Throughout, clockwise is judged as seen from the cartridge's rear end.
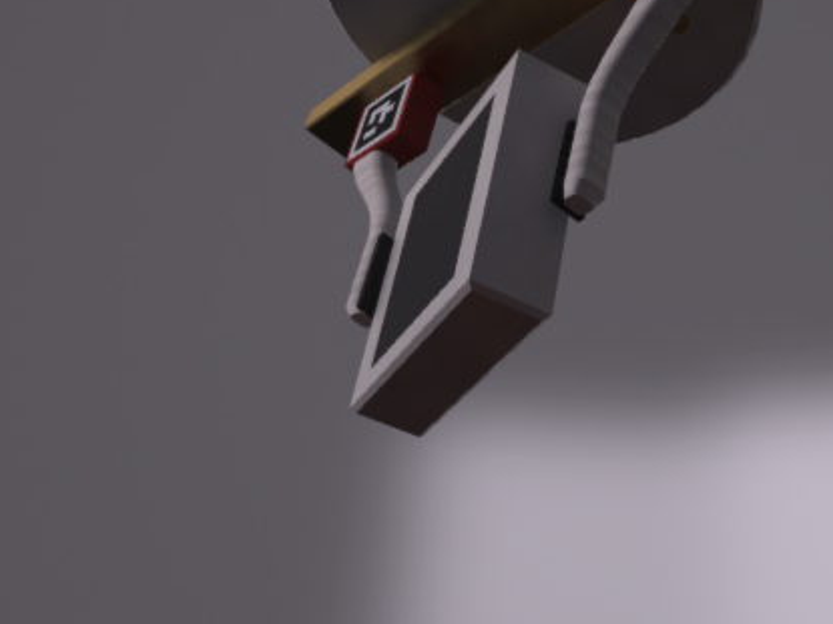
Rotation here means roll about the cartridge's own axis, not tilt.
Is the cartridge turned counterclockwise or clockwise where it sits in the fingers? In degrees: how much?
clockwise, 15°
